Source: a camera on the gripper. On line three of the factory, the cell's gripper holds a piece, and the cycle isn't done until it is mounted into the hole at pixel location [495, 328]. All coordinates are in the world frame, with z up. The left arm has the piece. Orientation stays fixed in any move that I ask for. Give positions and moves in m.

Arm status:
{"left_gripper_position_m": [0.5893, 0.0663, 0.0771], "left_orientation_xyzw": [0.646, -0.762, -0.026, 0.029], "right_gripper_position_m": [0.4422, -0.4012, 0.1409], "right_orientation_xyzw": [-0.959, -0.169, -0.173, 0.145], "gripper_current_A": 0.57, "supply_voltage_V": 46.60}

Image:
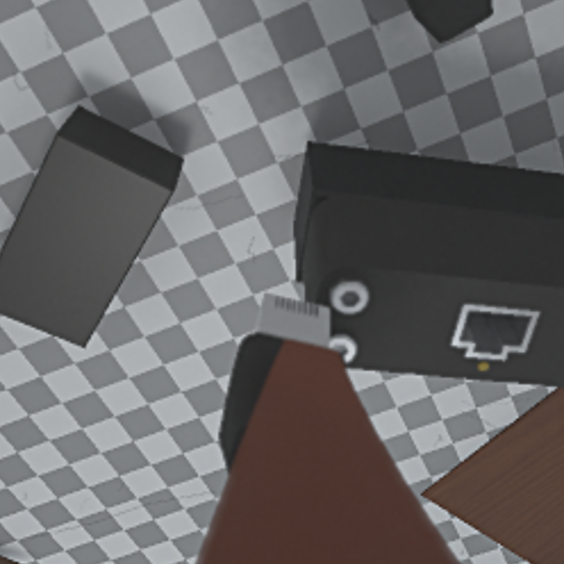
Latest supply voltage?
46.60 V

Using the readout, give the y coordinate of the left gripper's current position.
0.0663 m
